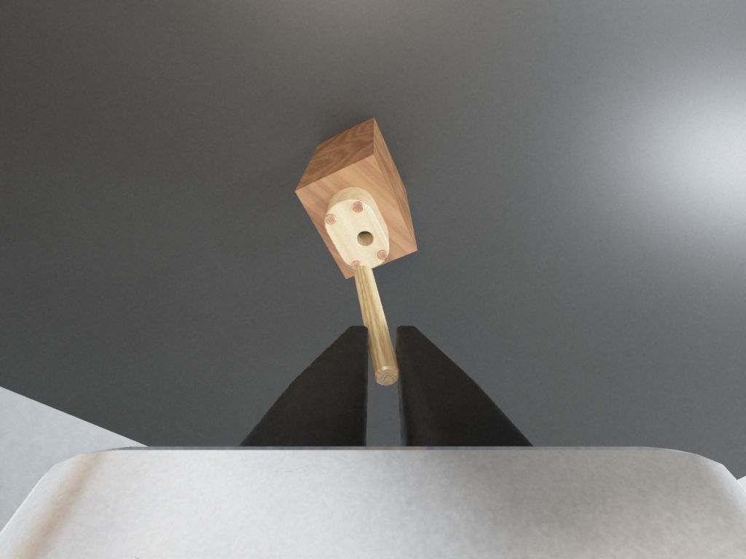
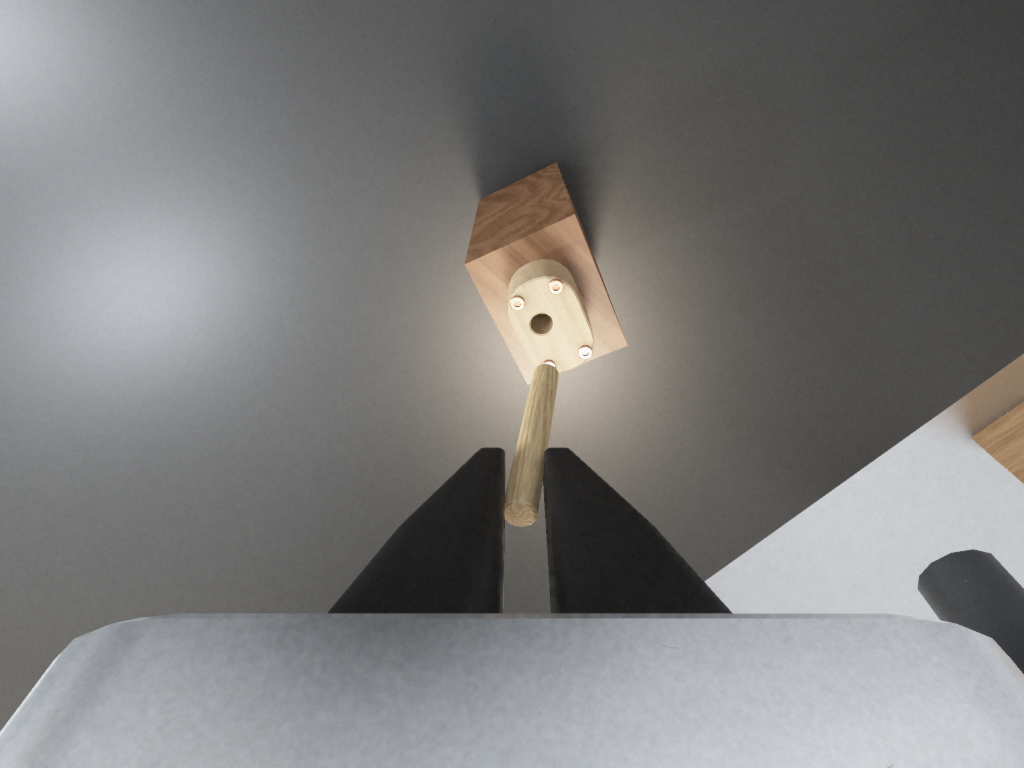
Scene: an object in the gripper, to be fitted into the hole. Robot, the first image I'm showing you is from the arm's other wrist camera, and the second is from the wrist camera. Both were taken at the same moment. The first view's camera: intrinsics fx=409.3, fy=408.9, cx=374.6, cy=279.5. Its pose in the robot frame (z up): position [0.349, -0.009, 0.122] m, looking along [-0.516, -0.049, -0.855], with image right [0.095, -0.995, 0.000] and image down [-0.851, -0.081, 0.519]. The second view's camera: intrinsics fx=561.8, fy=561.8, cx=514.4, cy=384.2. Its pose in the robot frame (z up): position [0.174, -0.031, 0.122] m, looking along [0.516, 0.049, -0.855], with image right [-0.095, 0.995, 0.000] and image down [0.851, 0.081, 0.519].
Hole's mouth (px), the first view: (364, 239)
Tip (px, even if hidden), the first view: (363, 272)
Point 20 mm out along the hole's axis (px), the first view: (363, 257)
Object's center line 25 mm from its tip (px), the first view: (370, 306)
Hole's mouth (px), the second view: (541, 324)
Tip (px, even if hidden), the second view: (546, 373)
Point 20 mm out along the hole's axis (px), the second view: (544, 349)
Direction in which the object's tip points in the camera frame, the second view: [0.14, -0.51, 0.85]
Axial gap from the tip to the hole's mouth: 34.8 mm
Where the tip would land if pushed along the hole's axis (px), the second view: (541, 326)
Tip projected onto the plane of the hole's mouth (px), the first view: (364, 237)
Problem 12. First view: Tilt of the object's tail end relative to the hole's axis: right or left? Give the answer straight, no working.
Right
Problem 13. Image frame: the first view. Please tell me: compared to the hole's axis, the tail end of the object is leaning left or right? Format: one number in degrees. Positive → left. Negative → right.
-8
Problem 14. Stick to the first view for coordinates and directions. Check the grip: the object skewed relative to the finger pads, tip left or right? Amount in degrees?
8° left
